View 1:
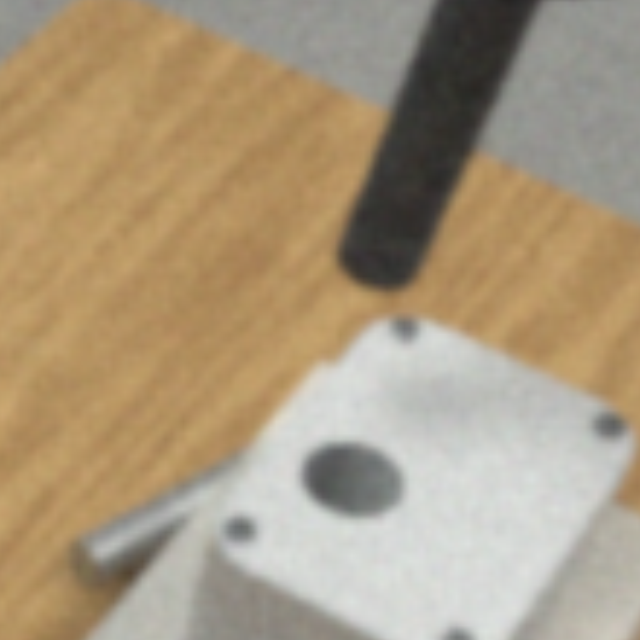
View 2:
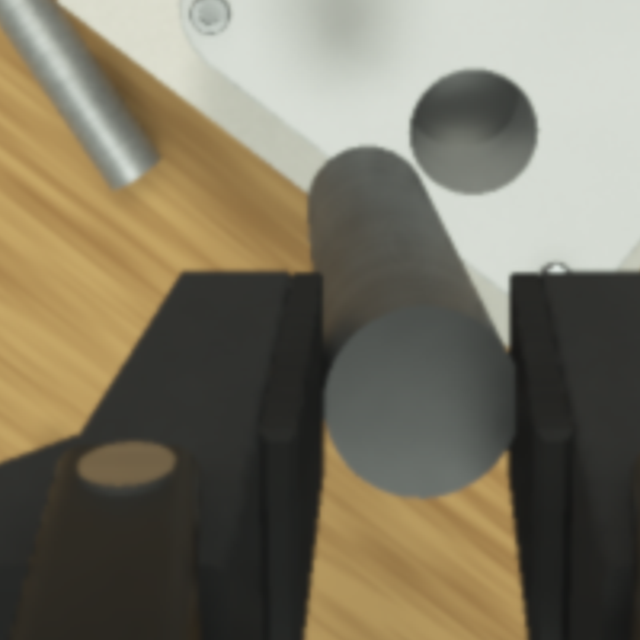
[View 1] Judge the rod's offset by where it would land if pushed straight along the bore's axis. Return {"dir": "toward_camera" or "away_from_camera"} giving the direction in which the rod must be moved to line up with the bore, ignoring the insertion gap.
{"dir": "toward_camera"}
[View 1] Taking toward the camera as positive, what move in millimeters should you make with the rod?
11.9 mm
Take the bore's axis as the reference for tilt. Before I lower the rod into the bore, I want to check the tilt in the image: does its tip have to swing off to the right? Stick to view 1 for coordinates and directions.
Yes
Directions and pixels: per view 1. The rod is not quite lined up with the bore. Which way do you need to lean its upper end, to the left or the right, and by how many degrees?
To the left, 5°
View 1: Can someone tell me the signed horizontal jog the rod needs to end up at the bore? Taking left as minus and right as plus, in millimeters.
+5.7 mm
